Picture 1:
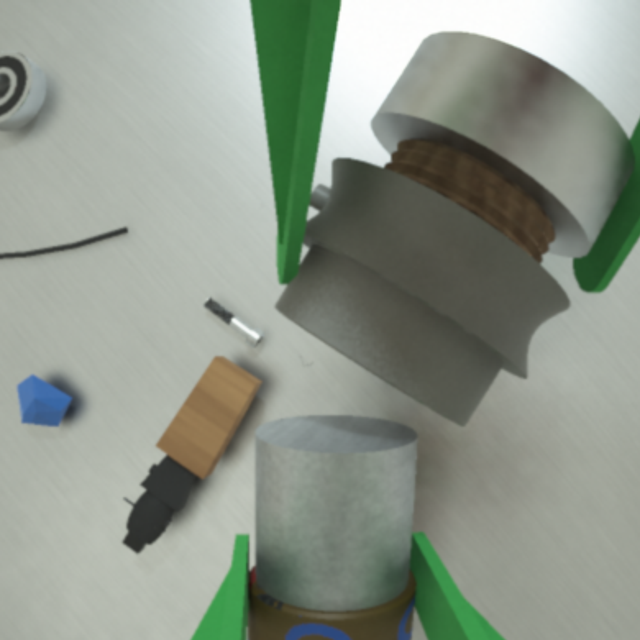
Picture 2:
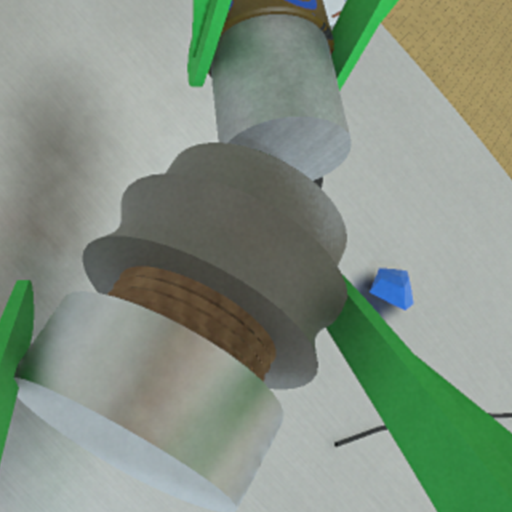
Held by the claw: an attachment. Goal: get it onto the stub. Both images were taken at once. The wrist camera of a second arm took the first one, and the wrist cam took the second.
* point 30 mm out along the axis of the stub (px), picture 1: (339, 238)
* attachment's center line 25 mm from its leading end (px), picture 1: (449, 236)
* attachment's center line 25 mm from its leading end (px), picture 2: (195, 320)
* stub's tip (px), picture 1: (336, 431)
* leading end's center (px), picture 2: (256, 211)
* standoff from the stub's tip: 9.7 mm
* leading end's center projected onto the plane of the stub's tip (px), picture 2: (250, 167)

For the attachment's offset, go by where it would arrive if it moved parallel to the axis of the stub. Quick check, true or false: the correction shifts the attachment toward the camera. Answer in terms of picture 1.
True

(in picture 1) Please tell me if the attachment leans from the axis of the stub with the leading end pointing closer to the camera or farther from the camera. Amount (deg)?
5° closer

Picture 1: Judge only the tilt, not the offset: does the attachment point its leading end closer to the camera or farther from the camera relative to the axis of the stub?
closer
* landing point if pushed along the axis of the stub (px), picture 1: (368, 424)

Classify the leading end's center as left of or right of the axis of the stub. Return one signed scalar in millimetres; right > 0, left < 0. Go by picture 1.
5.1

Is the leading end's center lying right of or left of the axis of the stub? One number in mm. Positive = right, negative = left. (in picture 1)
5.1
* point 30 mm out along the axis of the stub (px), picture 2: (307, 304)

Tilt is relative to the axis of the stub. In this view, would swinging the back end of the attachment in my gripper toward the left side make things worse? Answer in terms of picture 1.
No

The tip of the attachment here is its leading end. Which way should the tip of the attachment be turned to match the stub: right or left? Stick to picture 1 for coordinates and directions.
Right
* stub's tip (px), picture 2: (286, 154)
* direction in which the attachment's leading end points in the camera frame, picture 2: [0.50, -0.70, 0.52]
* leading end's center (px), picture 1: (369, 366)

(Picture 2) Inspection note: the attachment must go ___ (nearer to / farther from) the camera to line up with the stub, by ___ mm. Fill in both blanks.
Nearer to, 2.6 mm
